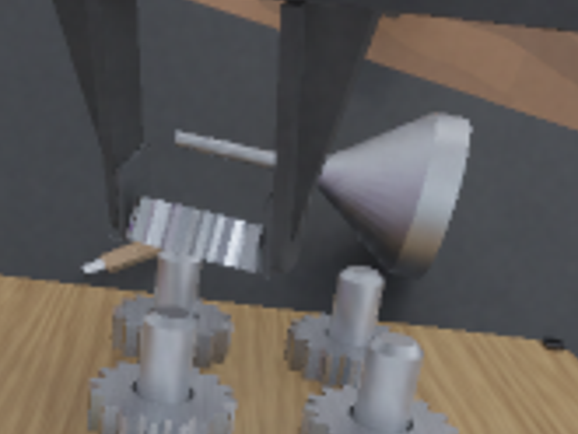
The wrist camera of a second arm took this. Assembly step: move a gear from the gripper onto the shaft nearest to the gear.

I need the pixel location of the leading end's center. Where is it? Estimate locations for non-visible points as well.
[198, 256]

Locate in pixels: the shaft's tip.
[172, 311]

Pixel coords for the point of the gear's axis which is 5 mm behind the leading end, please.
[204, 233]

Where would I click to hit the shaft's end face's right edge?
[189, 314]

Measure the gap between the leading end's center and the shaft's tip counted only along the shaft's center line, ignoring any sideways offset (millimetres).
10 mm

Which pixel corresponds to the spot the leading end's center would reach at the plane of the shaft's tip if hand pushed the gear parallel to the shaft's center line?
[193, 300]

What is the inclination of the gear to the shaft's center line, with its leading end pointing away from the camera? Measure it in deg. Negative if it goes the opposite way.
-15.5

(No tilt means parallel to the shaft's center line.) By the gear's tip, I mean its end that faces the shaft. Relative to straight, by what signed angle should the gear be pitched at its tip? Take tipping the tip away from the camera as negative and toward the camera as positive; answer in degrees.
-15.5°

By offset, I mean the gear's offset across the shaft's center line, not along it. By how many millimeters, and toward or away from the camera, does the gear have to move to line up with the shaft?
8 mm toward the camera.

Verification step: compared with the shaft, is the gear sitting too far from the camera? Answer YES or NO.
YES

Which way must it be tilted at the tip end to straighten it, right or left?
right

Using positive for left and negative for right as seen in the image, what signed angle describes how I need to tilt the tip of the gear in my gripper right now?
-7.7°
